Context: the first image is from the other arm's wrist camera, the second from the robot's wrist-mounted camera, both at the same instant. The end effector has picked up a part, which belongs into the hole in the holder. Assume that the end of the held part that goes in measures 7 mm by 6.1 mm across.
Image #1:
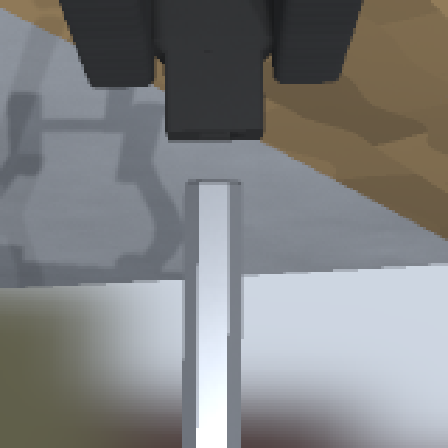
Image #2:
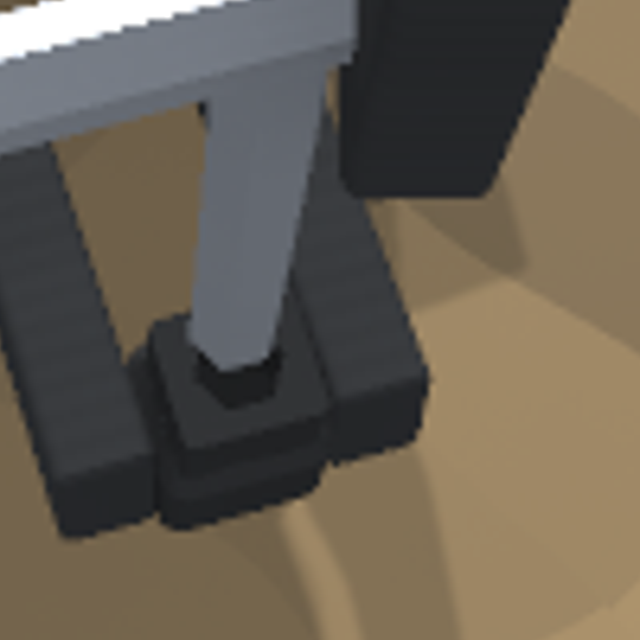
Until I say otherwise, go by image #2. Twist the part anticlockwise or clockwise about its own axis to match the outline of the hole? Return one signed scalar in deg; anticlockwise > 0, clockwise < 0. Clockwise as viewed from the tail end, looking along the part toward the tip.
1
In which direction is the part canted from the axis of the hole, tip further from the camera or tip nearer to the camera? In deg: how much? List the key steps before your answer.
If it were straight, the part would be seen about 17° from end-on
It's seen about 15° from end-on
Its tail end leans 17 - 15 = 2° nearer to the camera, so its tip points further from the camera
Answer: Further, 2 degrees
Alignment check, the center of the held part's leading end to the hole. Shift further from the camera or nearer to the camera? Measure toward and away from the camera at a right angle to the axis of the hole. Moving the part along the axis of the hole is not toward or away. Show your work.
Image #2: tip at (233, 328), hole at (238, 366)
Image #1: tip at (213, 180), hole at (215, 135)
Let g be the gap along the axis, d the offset away from image #2's camera, and s the offset to the right in image #2
s ≈ -1.0 mm
In image #2 it looks 2.7 mm out along the axis: 0.28 g + 0.96 d + 0.01 s = 2.7
In image #1 it looks 5.4 mm out along the axis: 0.99 g - 0.11 d + 0.06 s = 5.4
Solving: g = 5.6 mm, d = 1.2 mm
Answer: Nearer
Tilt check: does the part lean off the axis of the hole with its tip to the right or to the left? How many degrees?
Right, 1 degree
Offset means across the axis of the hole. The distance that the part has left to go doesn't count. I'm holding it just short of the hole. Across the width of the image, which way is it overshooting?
To the left.
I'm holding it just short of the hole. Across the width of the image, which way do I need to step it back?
To the right.
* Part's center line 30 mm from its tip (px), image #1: (211, 430)
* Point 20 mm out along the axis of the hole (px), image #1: (218, 300)
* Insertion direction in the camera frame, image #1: [-0.02, -1.00, 0.03]
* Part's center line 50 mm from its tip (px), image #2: (268, 97)
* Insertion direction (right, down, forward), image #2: [0.00, 0.18, 0.98]
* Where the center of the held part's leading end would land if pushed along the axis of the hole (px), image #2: (229, 349)
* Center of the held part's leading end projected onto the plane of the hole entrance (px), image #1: (212, 134)
